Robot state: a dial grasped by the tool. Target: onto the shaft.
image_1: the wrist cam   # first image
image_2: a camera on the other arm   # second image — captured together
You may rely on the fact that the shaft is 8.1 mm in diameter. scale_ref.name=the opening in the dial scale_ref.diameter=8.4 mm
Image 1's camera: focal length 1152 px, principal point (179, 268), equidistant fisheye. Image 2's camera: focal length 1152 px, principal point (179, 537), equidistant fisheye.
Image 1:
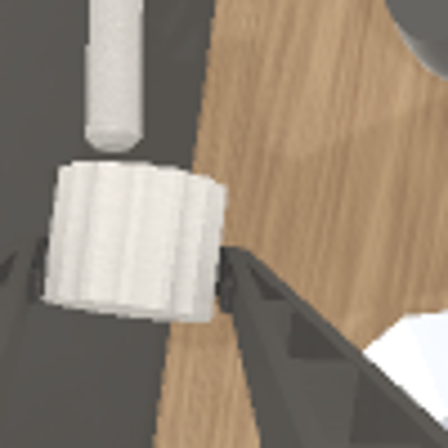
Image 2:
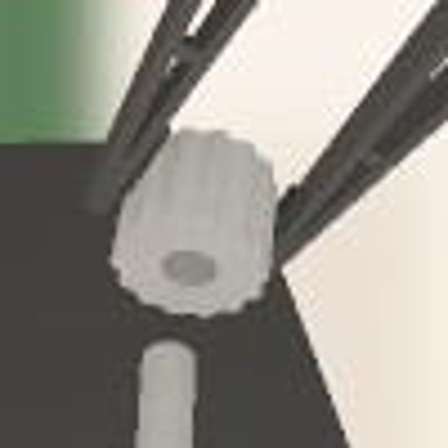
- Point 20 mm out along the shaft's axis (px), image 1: (110, 280)
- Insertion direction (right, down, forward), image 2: [-0.04, 0.93, -0.36]

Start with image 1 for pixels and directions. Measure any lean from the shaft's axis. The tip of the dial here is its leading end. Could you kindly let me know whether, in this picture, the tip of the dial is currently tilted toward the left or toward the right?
The tip is tilted toward the right.
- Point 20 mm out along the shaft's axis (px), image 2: (175, 244)

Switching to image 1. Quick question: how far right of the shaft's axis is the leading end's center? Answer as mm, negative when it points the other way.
4.5
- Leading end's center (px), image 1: (143, 180)
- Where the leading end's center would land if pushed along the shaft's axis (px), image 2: (187, 309)

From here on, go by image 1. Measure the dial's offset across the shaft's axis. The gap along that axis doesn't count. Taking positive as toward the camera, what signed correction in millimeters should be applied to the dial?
-11.1 mm

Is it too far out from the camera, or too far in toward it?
Too far in toward the camera, 11.1 mm.
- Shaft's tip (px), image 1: (112, 147)
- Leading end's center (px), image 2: (189, 268)
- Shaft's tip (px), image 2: (169, 349)
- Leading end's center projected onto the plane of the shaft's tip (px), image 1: (144, 130)

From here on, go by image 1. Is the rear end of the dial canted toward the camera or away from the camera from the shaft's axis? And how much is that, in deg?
Away, 1°

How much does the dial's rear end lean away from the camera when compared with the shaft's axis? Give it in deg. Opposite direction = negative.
1
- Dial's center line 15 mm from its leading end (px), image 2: (200, 195)

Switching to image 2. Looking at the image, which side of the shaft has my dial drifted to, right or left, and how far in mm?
Right, 2.4 mm

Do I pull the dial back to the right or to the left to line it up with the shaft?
left
